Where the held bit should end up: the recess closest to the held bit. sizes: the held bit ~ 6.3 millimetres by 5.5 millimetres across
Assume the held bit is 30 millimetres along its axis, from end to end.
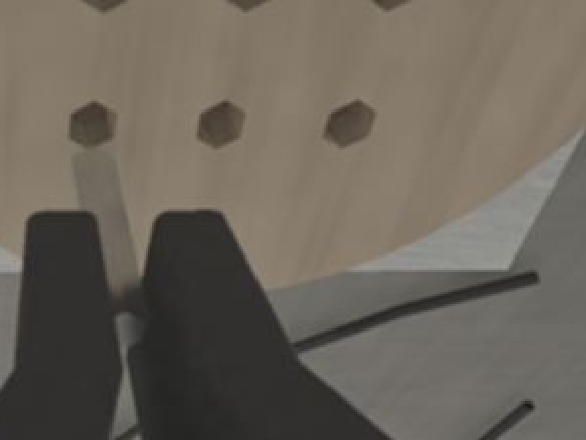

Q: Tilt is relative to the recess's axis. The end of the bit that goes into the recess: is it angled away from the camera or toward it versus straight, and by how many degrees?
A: Toward the camera, 6°
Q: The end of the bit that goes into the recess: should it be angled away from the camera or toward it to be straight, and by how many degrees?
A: Away from the camera, 6°
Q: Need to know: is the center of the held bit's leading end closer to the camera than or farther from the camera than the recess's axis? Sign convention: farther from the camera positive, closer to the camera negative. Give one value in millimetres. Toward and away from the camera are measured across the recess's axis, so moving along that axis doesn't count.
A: 4
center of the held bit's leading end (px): (90, 165)
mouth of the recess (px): (92, 126)
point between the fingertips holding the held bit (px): (112, 295)
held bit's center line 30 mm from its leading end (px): (121, 329)
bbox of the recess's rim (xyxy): [68, 102, 116, 148]
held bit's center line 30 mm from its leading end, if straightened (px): (124, 307)
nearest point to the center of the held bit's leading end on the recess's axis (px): (95, 137)
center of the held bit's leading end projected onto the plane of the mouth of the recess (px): (88, 153)
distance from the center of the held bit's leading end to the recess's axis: 4 mm
